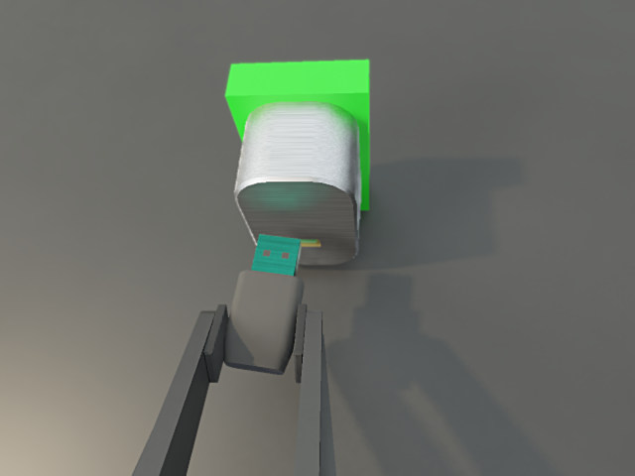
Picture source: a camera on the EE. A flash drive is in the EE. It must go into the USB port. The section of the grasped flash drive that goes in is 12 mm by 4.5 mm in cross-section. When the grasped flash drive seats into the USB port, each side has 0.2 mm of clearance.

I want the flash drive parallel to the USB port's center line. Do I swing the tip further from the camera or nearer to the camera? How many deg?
1° further
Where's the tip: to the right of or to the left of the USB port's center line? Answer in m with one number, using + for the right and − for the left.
-0.006
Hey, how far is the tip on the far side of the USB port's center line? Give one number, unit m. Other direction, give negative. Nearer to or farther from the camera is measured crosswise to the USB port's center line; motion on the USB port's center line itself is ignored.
-0.012
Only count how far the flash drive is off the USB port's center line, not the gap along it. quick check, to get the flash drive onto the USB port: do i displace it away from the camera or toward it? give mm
away from the camera, 12 mm
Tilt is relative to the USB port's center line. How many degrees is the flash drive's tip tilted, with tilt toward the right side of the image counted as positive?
5°
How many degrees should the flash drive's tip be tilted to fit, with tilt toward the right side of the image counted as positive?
-5°
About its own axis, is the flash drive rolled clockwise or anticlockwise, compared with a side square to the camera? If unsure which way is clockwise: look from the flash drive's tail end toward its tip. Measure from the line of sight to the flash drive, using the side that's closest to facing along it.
anticlockwise
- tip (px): x=280, y=239
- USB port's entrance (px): x=300, y=242
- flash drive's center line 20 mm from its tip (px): x=266, y=305
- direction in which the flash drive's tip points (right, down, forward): [0.15, -0.89, 0.43]
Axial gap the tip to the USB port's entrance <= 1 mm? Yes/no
no
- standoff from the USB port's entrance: 0.006 m
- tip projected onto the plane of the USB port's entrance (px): x=282, y=222
